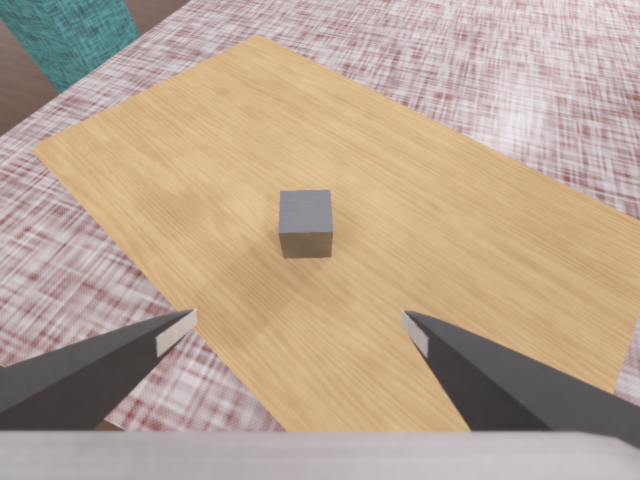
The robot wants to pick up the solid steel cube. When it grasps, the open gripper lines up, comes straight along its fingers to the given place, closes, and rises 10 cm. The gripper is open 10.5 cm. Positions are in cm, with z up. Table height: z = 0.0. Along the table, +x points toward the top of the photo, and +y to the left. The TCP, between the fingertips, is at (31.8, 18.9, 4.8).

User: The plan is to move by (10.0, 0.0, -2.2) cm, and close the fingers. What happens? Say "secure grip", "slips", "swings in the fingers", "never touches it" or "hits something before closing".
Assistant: secure grip

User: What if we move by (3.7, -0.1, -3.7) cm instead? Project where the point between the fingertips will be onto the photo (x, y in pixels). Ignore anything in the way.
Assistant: (305, 280)

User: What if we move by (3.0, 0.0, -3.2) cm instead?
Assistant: (303, 287)
